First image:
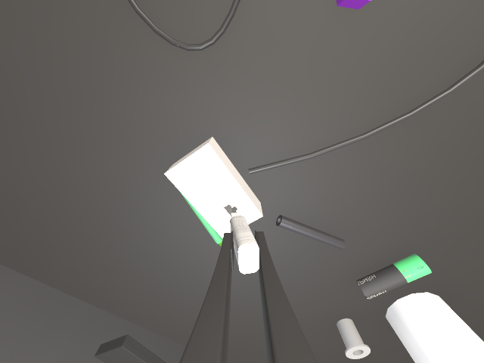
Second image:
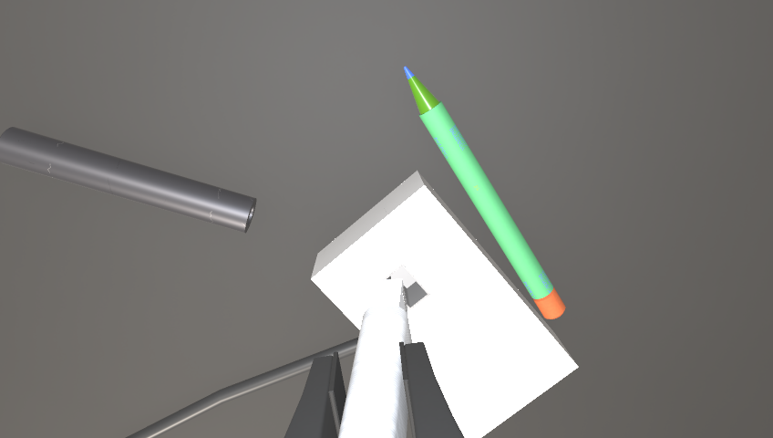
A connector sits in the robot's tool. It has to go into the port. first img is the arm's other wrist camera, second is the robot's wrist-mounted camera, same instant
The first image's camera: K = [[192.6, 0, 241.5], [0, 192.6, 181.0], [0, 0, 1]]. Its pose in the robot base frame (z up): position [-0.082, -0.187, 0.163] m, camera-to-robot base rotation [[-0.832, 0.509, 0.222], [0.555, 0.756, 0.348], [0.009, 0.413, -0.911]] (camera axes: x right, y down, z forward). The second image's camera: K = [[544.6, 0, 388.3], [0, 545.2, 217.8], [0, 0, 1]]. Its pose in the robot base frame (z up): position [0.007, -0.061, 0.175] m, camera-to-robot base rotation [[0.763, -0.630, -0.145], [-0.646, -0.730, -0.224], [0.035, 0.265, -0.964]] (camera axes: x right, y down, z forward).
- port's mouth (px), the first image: (230, 210)
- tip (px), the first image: (235, 219)
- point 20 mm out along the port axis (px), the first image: (229, 224)
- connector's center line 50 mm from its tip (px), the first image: (246, 252)
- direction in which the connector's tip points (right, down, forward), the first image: [-0.16, -0.18, 0.97]
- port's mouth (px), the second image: (406, 287)
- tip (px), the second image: (393, 295)
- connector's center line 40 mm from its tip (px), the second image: (377, 409)
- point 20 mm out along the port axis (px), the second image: (411, 316)
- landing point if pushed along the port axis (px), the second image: (392, 282)
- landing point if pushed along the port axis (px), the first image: (235, 212)
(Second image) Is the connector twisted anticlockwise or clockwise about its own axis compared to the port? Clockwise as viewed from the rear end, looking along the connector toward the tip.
clockwise
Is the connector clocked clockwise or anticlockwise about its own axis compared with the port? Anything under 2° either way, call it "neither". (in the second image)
clockwise
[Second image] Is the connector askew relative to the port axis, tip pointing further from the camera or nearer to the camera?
nearer
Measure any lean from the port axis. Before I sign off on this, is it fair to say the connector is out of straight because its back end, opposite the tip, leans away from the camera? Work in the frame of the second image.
Yes
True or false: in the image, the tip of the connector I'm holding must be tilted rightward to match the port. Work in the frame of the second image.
False
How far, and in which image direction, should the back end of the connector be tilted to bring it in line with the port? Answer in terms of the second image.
9° to the right
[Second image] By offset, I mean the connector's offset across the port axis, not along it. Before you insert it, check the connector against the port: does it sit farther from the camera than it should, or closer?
Closer
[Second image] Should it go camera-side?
No.
